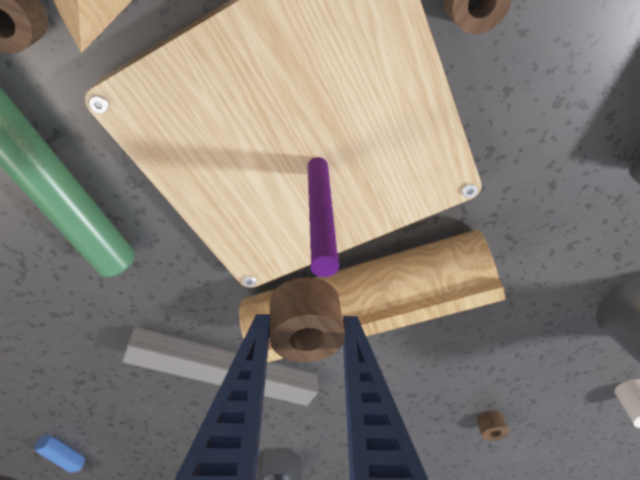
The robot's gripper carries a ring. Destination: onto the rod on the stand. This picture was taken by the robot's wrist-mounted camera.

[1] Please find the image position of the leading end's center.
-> (304, 301)
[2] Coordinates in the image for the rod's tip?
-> (324, 266)
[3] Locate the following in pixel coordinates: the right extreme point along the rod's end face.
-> (339, 266)
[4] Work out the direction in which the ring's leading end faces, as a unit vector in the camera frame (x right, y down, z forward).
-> [-0.09, -0.64, 0.76]
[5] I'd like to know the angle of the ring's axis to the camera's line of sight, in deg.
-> 48°
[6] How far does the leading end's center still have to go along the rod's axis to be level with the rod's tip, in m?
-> 0.0160 m
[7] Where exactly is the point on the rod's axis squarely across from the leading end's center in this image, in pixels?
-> (327, 305)
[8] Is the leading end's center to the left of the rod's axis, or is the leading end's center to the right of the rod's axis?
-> left
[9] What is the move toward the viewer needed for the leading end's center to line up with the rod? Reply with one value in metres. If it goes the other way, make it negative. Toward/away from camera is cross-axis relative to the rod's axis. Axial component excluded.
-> -0.0019
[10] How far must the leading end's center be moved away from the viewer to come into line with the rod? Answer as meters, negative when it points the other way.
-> +0.0019
